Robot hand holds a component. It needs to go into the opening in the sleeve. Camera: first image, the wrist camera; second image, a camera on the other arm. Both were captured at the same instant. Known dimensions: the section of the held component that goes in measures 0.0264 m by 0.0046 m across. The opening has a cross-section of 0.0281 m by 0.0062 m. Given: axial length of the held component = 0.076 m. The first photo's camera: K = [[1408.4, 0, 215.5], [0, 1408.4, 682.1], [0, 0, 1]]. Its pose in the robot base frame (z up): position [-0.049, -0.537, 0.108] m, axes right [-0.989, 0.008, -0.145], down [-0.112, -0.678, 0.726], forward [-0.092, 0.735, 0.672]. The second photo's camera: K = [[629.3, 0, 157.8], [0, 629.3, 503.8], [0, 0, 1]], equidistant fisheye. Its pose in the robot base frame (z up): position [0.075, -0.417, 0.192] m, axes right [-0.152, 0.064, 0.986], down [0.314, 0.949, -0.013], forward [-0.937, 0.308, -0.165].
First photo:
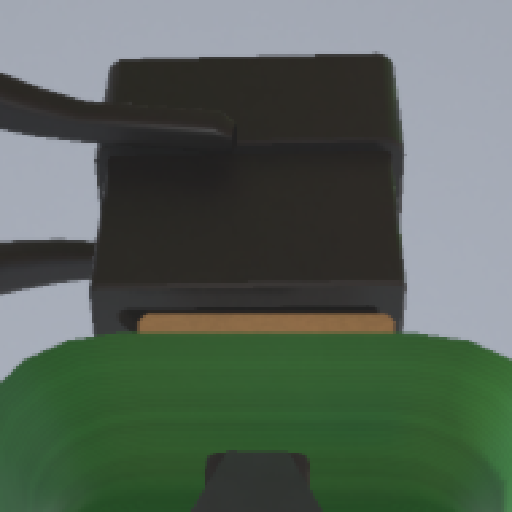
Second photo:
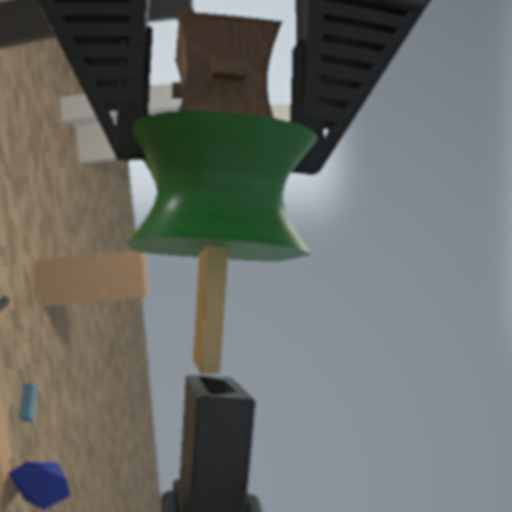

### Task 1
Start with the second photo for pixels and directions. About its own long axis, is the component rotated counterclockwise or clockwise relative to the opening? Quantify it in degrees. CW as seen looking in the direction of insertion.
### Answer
1° clockwise
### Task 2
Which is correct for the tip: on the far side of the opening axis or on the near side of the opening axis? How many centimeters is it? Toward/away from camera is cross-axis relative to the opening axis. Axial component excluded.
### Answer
0.2 cm to the far side
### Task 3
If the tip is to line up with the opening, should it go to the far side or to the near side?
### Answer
Near side
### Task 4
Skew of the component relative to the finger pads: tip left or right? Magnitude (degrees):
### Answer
0°
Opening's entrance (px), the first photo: [247, 331]
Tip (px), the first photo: [266, 331]
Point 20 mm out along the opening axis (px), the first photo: [245, 451]
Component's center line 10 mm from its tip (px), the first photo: [266, 389]
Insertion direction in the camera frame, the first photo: [0.02, -0.76, 0.65]
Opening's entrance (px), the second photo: [217, 385]
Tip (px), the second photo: [206, 368]
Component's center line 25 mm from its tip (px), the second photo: [213, 255]
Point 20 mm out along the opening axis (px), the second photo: [223, 293]
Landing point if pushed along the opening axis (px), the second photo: [205, 383]
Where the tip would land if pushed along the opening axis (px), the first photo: [266, 312]
